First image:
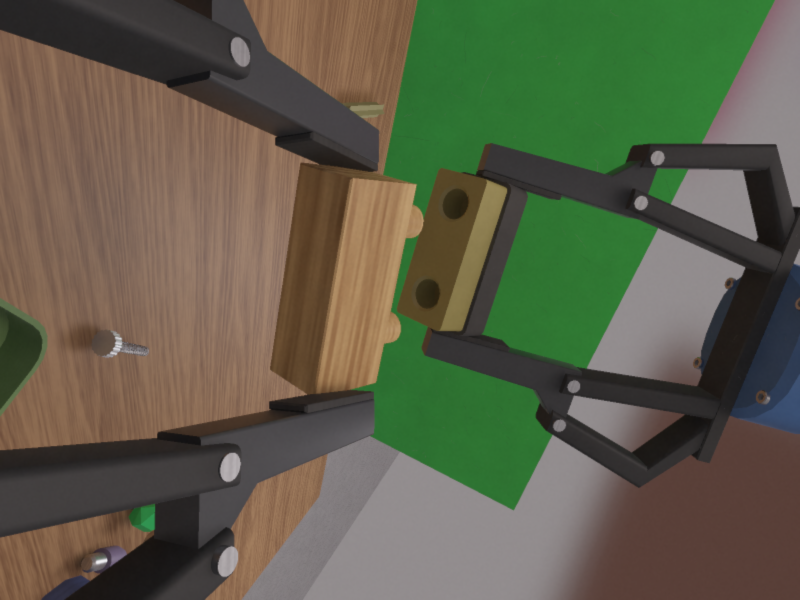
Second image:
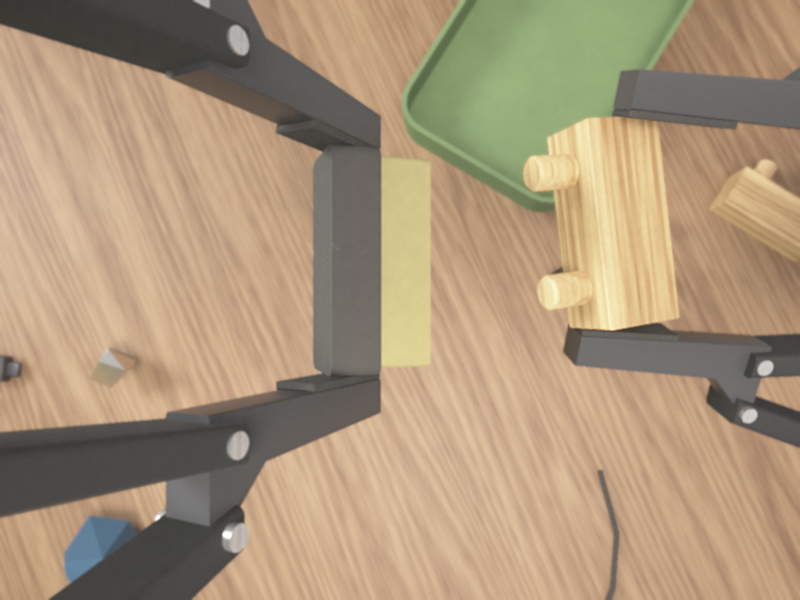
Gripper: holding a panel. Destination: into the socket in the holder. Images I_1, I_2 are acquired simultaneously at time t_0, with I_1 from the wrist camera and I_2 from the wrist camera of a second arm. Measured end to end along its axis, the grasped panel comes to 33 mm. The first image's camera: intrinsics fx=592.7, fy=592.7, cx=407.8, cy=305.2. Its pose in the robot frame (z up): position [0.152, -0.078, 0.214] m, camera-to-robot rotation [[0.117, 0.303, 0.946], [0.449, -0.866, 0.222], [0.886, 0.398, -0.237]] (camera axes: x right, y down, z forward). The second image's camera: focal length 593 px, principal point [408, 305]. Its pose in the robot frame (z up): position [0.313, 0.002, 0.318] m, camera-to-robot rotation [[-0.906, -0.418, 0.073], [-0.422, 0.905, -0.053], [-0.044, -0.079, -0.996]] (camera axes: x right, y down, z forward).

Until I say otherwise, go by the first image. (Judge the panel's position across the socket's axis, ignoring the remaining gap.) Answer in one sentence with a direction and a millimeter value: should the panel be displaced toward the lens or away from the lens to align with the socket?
It should be displaced 9.5 mm away from the lens.
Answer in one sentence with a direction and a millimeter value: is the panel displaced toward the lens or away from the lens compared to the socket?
It is displaced 9.5 mm toward the lens.
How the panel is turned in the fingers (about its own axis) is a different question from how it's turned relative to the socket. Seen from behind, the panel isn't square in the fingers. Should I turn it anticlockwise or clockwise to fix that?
anticlockwise
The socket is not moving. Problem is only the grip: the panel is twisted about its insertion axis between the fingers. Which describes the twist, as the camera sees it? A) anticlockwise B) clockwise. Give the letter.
B
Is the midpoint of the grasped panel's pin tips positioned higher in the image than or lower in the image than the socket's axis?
lower
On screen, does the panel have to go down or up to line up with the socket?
Up
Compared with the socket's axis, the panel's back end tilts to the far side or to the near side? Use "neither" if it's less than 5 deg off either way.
neither
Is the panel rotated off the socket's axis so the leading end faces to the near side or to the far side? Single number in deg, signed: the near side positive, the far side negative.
1
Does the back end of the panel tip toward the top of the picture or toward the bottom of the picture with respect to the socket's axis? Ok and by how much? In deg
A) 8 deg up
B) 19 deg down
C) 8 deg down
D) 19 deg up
C
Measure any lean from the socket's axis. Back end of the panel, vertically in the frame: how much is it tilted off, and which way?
8°, down
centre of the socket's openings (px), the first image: [439, 249]
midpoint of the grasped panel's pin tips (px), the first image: [400, 275]
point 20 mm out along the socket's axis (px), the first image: [400, 241]
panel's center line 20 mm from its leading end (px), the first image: [347, 279]
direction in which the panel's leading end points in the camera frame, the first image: [0.64, -0.09, 0.76]
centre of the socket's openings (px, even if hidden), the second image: [416, 265]
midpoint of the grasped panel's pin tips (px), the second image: [538, 233]
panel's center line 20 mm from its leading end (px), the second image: [604, 226]
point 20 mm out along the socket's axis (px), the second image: [487, 266]
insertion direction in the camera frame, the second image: [-0.94, 0.00, -0.34]
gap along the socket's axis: 2.87 cm
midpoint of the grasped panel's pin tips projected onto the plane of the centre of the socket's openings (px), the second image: [432, 228]
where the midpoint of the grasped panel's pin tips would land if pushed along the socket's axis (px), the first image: [458, 282]
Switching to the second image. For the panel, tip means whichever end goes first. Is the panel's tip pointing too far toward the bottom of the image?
Yes
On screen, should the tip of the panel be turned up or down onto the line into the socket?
up
